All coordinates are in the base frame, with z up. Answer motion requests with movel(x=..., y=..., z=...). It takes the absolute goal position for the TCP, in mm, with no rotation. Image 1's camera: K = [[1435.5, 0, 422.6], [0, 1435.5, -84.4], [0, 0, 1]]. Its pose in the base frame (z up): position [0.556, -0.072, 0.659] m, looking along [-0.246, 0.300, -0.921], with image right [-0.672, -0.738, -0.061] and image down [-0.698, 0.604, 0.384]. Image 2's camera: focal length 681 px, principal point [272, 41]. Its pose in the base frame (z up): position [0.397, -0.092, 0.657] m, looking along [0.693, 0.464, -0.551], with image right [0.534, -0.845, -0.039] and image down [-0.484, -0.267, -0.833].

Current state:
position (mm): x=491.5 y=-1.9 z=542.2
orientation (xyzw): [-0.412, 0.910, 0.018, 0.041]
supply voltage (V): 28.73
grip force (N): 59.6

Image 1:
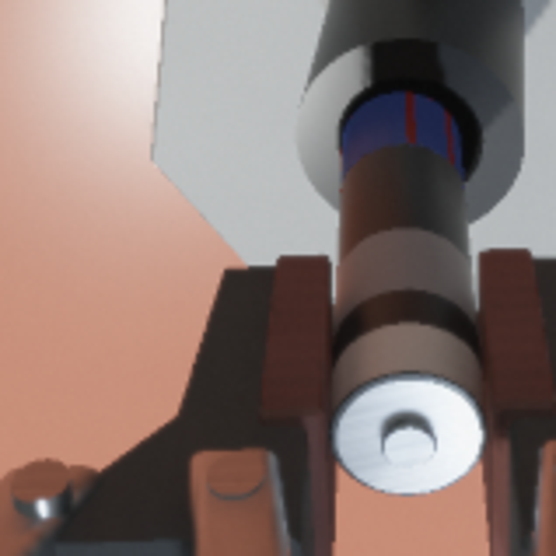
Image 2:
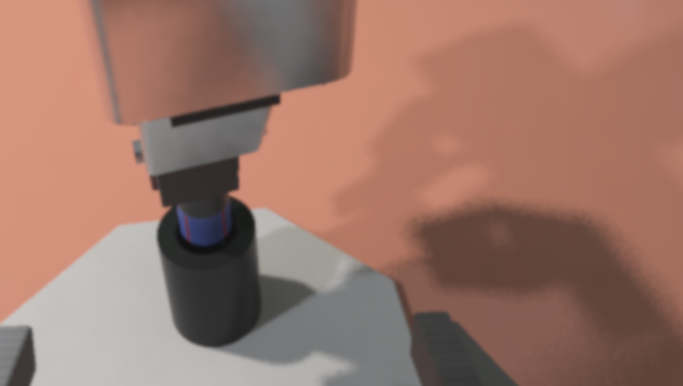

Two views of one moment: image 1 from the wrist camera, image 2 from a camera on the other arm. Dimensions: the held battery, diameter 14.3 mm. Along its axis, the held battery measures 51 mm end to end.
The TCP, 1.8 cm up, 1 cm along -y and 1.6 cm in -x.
movel(x=475.5, y=-11.9, z=560.2)

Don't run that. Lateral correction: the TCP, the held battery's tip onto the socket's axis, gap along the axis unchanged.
movel(x=490.7, y=-2.5, z=542.2)

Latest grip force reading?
59.6 N
